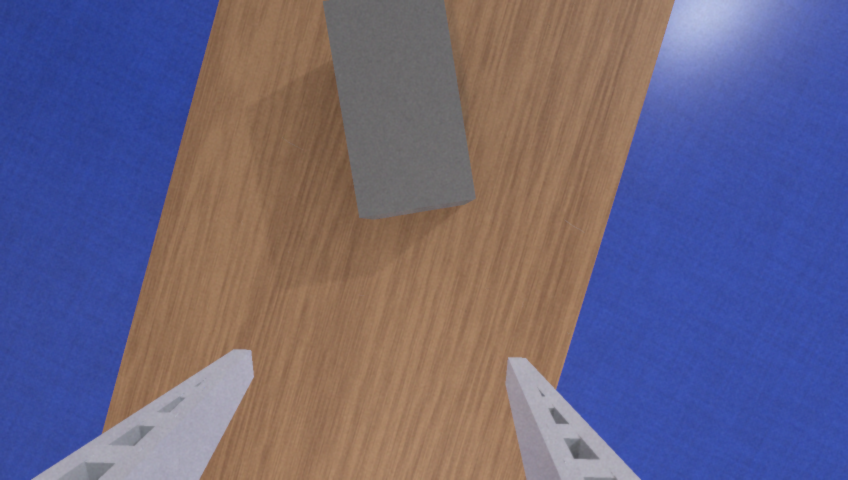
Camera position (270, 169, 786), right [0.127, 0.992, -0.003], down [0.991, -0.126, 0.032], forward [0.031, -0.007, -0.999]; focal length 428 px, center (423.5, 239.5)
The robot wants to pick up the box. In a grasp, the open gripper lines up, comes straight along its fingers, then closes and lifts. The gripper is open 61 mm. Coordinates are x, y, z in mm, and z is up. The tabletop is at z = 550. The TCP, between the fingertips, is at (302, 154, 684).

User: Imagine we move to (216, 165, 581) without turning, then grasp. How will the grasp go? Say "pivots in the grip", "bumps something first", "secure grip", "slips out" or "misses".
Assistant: secure grip

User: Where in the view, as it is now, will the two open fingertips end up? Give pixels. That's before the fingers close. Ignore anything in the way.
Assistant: (338, 113) and (466, 116)

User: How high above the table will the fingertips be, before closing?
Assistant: 31 mm
